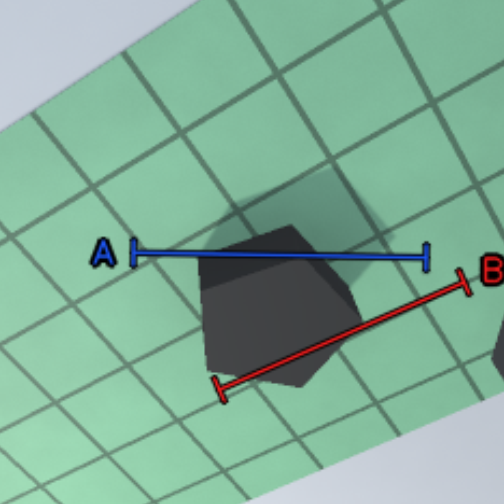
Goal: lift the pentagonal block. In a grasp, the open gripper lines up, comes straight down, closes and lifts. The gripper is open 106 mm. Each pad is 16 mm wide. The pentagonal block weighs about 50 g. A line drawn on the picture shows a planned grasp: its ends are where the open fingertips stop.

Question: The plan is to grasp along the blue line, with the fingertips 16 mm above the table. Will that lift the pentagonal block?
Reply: No
